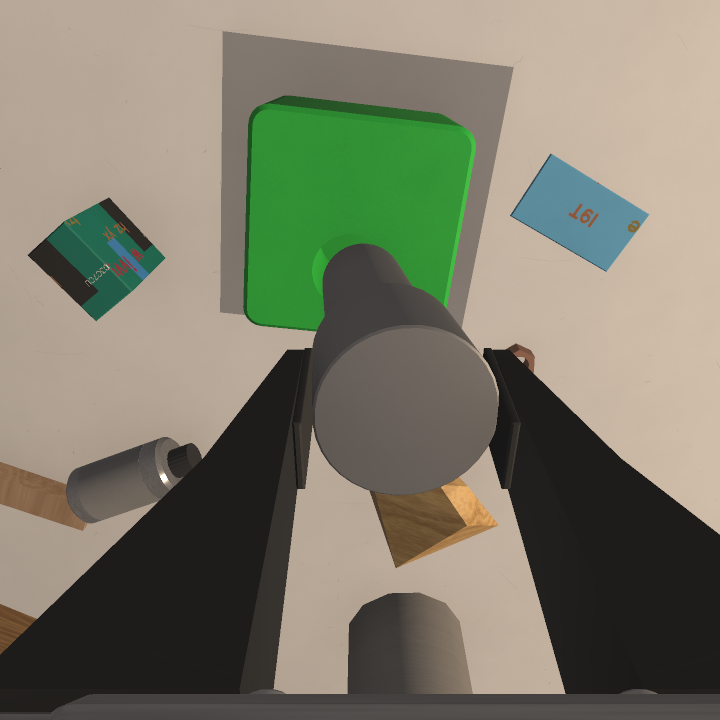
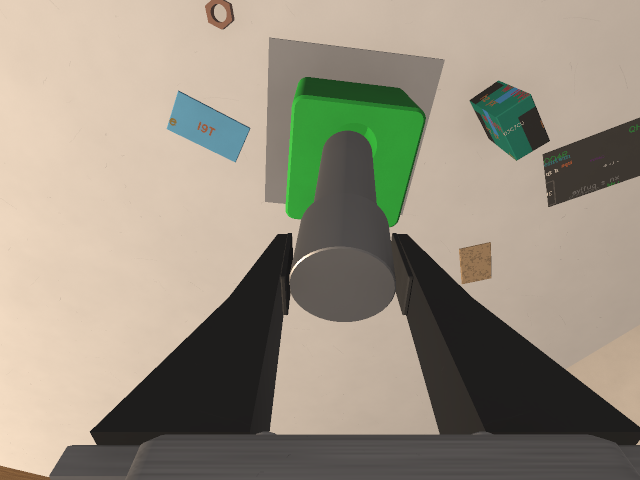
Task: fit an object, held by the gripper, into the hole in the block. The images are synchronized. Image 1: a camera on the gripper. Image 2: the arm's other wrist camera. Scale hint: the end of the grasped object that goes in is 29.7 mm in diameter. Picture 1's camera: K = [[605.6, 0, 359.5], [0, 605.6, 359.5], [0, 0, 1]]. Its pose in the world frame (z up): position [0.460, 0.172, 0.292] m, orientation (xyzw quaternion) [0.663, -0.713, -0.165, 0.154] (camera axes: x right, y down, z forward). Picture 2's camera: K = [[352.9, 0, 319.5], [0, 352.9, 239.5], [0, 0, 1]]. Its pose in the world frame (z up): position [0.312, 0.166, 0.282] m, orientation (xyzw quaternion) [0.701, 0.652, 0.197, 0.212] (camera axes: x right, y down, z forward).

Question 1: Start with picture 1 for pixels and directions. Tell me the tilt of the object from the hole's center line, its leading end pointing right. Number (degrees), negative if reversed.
-4.4
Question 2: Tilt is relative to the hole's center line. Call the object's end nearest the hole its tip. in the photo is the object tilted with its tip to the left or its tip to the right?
left
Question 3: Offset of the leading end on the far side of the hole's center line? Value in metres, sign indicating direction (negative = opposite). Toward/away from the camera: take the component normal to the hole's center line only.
0.0001
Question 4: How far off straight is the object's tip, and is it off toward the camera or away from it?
5.0°, away from the camera
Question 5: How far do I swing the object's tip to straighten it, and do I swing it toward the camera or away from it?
5.0°, toward the camera
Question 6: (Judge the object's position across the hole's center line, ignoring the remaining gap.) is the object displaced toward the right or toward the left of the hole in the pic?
toward the right
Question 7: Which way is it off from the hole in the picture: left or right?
Right
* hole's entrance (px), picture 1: (350, 272)
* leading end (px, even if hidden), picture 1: (362, 282)
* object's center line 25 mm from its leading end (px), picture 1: (368, 300)
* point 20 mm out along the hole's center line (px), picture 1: (350, 289)
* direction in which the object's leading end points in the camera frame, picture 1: [-0.08, -0.36, 0.93]
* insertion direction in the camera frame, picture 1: [0.00, -0.44, 0.90]
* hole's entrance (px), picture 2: (352, 147)
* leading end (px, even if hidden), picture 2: (347, 153)
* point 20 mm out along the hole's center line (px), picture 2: (355, 158)
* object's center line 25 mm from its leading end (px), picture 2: (346, 173)
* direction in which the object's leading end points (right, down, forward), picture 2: [0.08, -0.62, 0.78]
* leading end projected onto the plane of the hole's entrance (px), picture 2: (345, 146)
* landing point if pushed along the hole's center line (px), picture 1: (362, 272)
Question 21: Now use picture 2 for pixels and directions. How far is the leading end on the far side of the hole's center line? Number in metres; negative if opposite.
-0.0012
